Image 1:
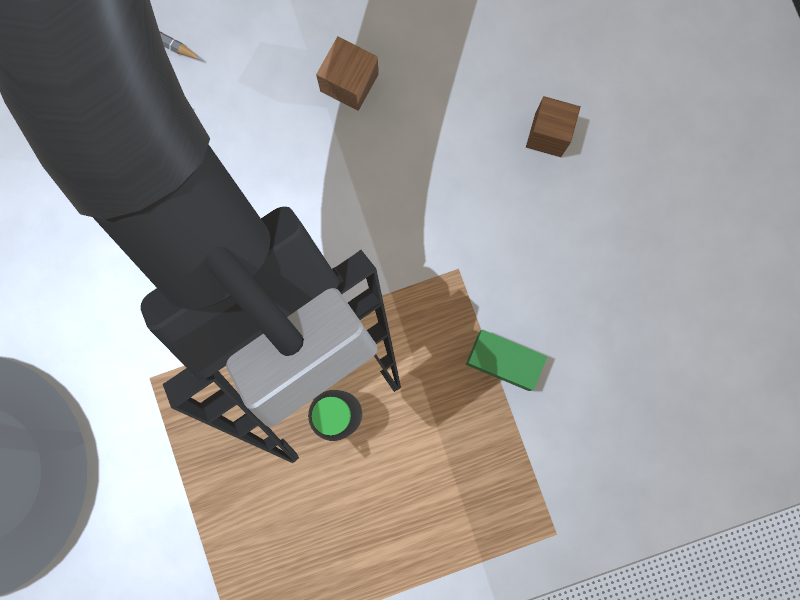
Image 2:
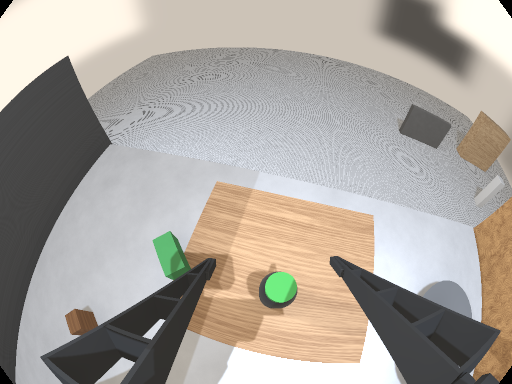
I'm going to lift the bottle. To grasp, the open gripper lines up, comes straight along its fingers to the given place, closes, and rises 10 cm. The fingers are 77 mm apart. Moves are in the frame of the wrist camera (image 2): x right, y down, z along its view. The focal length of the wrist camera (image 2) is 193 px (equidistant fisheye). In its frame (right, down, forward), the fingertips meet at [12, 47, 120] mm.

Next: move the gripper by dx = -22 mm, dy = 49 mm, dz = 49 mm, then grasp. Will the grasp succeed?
No.

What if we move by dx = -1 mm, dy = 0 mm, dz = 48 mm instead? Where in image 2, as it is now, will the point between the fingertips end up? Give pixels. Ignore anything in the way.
[267, 244]

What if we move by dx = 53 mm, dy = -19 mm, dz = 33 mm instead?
[332, 224]

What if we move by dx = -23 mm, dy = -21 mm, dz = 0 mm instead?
[239, 232]

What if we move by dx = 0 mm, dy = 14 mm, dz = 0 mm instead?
[273, 282]

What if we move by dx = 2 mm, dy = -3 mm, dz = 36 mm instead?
[272, 244]

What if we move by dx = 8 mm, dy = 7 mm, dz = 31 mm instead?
[279, 257]

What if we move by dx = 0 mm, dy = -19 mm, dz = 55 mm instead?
[268, 222]

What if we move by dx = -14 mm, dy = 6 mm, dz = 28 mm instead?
[252, 258]
